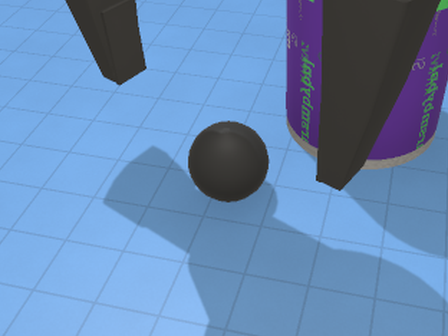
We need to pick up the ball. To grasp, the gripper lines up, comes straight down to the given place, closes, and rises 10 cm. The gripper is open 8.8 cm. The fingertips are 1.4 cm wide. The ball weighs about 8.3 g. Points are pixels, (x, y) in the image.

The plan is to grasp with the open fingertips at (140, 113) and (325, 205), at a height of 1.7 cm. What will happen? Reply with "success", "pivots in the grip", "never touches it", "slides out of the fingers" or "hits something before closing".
success
